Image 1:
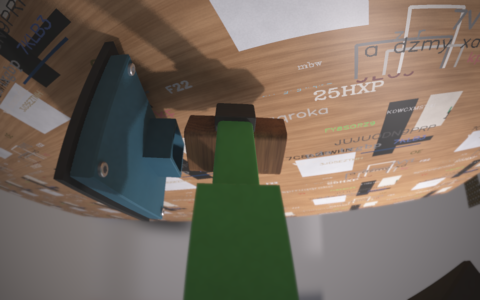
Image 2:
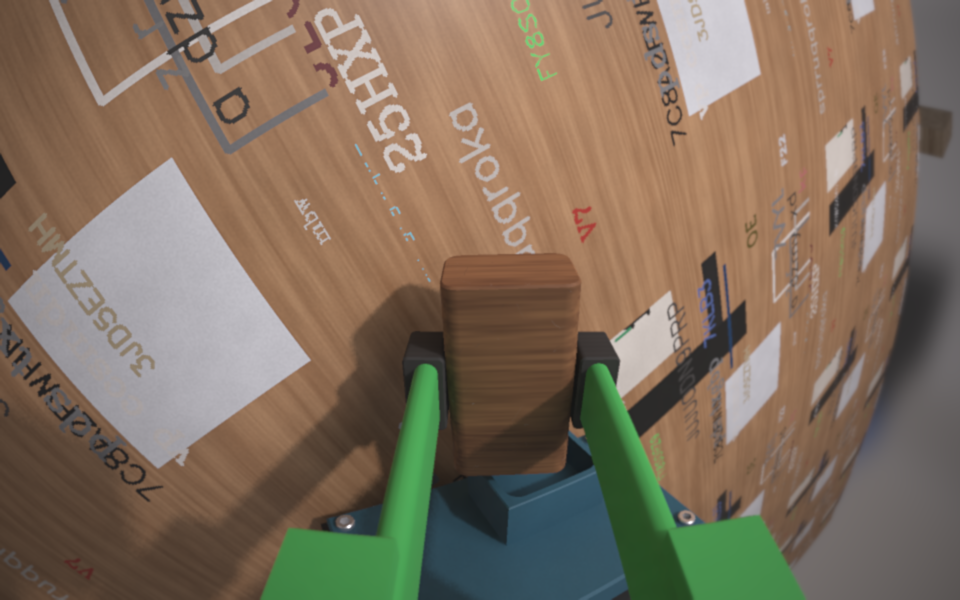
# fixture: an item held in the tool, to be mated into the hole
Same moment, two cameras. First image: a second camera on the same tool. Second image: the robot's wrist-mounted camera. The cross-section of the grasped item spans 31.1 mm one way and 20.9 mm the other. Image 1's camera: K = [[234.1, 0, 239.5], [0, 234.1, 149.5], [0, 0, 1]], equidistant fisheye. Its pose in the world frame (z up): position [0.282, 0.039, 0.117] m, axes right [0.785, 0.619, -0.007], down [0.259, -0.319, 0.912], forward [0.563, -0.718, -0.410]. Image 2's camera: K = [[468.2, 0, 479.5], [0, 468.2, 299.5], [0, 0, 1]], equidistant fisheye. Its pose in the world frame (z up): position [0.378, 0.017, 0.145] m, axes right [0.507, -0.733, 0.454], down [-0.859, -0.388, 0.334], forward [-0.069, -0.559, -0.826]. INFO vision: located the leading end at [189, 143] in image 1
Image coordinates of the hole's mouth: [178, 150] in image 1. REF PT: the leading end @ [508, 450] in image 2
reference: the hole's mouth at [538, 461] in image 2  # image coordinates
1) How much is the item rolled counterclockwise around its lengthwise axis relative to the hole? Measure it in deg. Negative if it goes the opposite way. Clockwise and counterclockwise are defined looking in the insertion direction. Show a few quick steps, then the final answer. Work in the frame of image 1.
Across its leading end, its midline runs from [187, 122] to [192, 161]
Matched to the hole, that would run from [184, 131] to [193, 152]
So it's rolled about 27° clockwise
Final answer: -27
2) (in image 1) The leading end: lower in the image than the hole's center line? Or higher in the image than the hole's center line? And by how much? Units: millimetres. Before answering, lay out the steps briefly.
Leading end at [189, 143], hole at [178, 150]
Gap along the axis ≈ 8.9 mm
Pushed straight in, it lands at [175, 142]
Its miss has a component of 7.5 px up in the image
Scale that way ≈ 1.57 px/mm
Offset = 7.5 / 1.57 = 4.8 mm
Final answer: Higher, 4.8 mm
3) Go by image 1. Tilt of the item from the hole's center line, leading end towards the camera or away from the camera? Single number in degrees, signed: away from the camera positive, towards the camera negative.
4
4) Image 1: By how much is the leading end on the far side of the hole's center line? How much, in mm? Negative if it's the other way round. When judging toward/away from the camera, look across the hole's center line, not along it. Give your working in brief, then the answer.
Image 1: leading end at [189, 143], hole at [178, 150]
Image 2: leading end at [508, 450], hole at [538, 461]
Let g be the gap along the axis, d the offset away from image 1's camera, and s the offset downward in image 1
s ≈ -4.8 mm
In image 1 it looks 6.7 mm out along the axis: 0.98 g + 0.2 d = 6.7
In image 2 it looks -8.9 mm across the axis (right is positive): 0.48 d + 0.88 s = -8.9
Solving: g = 8.8 mm, d = -9.7 mm
Final answer: -9.7
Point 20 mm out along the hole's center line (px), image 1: [208, 151]
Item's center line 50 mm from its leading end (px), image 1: [271, 146]
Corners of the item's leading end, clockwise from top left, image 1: [190, 113], [194, 152], [189, 172], [183, 131]
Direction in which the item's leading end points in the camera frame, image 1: [-1.00, -0.04, 0.01]
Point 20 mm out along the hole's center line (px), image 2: [543, 410]
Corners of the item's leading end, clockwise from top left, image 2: [458, 429], [555, 426], [564, 472], [455, 475]
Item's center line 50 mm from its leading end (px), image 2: [509, 293]
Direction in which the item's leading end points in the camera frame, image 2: [0.03, 0.90, 0.42]
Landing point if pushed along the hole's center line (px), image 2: [507, 472]
